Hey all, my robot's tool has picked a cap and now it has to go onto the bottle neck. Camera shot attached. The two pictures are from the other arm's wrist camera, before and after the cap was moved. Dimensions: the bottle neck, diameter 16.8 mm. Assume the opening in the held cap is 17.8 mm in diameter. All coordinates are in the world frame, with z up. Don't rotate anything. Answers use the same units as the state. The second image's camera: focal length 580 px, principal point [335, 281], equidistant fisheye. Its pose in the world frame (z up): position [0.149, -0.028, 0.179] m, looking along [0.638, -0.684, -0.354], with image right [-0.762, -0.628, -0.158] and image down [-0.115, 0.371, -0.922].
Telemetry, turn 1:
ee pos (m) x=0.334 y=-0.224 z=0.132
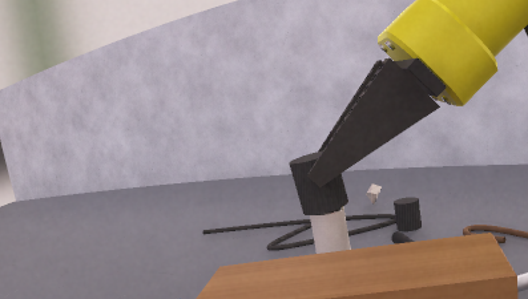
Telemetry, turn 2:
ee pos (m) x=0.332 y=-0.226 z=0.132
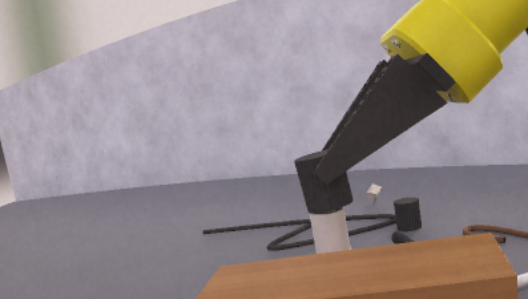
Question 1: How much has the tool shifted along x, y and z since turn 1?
x=-0.002 y=-0.002 z=0.000
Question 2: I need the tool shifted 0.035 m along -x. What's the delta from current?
x=-0.035 y=0.000 z=0.000
